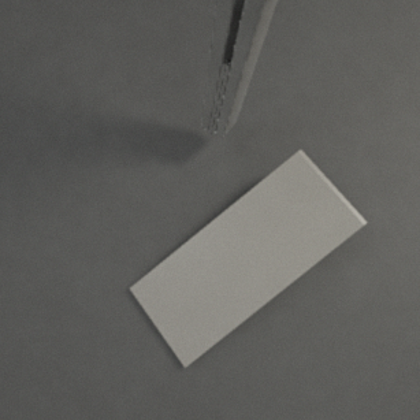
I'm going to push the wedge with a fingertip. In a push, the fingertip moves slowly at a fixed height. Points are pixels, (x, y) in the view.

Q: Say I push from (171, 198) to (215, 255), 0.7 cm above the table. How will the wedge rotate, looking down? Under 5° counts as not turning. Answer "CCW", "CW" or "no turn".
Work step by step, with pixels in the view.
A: In the view, it goes mostly down.
The center of mass is at (265, 241).
The push's line passes left of the center of mass.
Pushing down, left of the center of mass, turns it counterclockwise.
Answer: CCW
